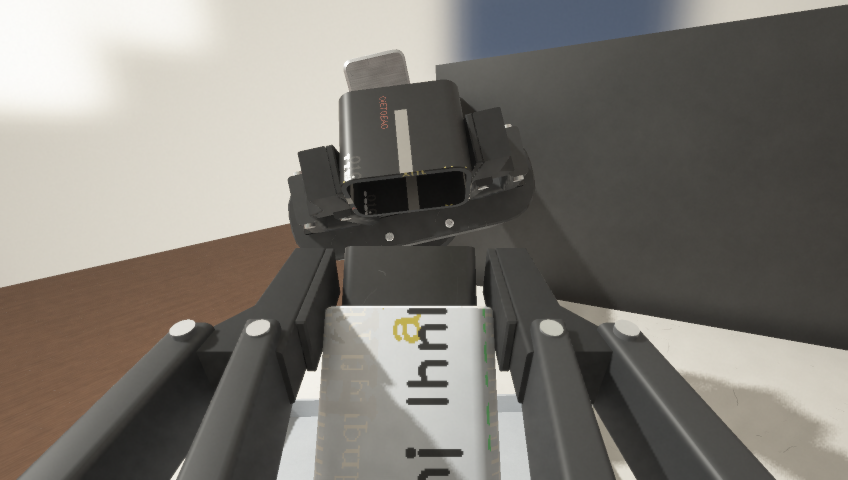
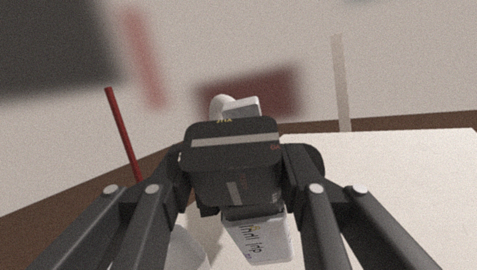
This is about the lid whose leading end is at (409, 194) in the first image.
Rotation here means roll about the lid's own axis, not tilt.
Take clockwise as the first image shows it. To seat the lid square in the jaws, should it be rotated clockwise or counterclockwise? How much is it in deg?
0°

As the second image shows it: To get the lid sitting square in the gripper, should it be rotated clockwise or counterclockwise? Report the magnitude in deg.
0°
